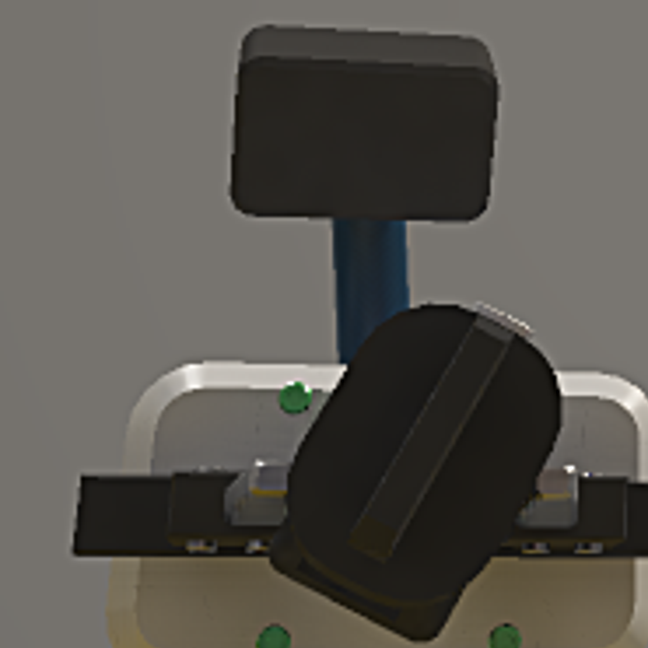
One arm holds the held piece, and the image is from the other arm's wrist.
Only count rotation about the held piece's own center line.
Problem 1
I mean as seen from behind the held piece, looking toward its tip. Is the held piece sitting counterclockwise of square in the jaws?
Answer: yes
